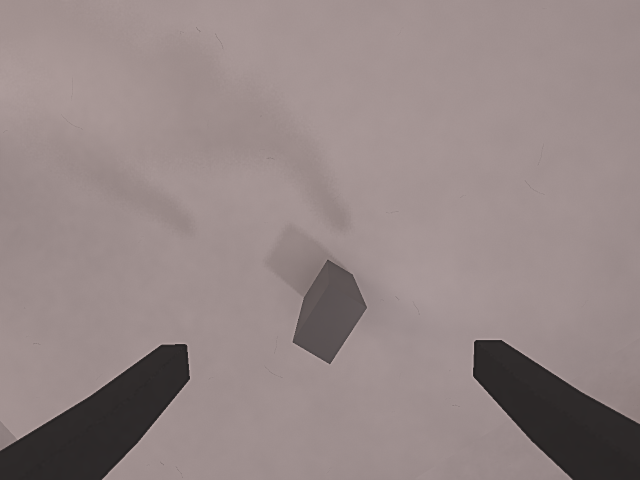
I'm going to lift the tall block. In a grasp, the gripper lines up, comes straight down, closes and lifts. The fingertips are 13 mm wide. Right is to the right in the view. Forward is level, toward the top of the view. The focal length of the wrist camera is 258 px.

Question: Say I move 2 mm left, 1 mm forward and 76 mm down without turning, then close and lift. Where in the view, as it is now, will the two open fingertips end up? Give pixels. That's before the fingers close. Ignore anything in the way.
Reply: (248, 292) and (401, 289)

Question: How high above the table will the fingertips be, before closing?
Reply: 29 mm

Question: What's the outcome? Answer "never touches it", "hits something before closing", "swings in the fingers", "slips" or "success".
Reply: success

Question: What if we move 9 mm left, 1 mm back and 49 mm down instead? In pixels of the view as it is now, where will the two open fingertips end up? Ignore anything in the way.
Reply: (220, 311) and (403, 308)

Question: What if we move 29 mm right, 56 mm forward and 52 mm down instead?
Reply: (290, 203) and (479, 198)

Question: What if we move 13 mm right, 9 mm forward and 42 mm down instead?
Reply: (256, 298) and (451, 294)
